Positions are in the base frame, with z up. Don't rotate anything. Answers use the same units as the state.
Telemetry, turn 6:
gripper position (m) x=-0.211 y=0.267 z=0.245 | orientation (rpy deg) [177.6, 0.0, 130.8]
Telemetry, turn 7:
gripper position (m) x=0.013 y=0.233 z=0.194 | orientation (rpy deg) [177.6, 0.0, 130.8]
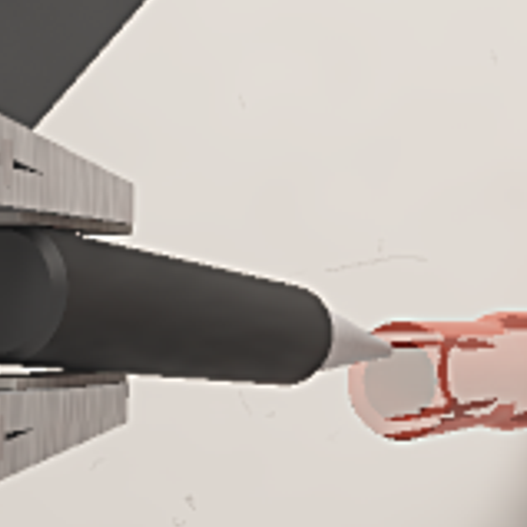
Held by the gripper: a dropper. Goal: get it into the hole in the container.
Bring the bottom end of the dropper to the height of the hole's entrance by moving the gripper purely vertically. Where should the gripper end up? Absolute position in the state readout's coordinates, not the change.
x=0.013 y=0.233 z=0.193

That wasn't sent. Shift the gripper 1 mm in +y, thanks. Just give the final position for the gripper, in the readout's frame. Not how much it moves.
x=0.013 y=0.234 z=0.194

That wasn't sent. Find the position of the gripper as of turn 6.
x=-0.211 y=0.267 z=0.245
